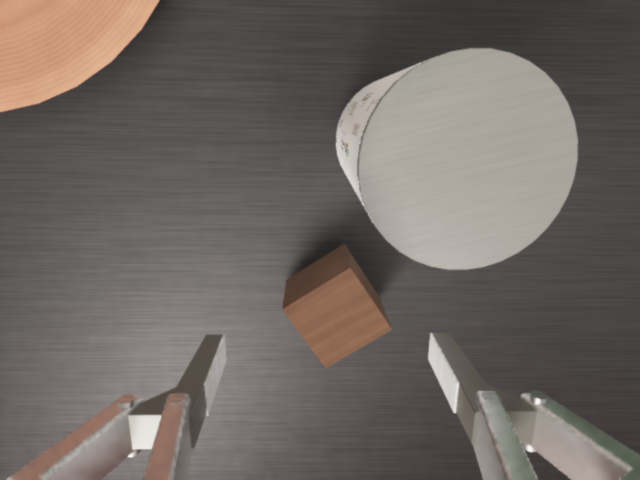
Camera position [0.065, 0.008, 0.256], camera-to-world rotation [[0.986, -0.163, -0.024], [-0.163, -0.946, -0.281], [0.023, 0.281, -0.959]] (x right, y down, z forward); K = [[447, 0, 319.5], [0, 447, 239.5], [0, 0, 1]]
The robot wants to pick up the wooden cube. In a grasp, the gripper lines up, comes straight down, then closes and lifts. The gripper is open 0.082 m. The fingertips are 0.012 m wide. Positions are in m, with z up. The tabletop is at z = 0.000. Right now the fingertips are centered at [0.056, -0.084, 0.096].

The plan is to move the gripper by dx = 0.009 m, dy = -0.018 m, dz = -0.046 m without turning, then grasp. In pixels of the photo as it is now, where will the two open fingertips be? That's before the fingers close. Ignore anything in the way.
[266, 330] and [426, 329]

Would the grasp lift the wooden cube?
No

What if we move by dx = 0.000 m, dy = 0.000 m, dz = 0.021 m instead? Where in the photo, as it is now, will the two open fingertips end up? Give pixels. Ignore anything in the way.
[215, 377] and [444, 375]

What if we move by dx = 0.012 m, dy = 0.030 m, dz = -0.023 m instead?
[246, 255] and [436, 254]
